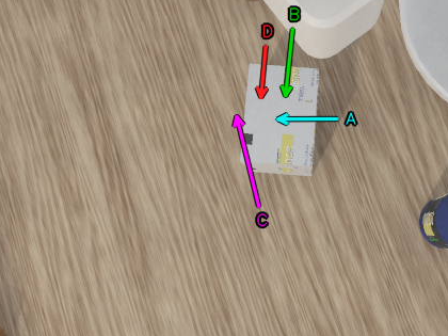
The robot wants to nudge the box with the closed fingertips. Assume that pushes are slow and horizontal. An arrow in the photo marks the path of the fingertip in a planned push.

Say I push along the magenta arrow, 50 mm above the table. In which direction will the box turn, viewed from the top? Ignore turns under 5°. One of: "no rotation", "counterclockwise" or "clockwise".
clockwise
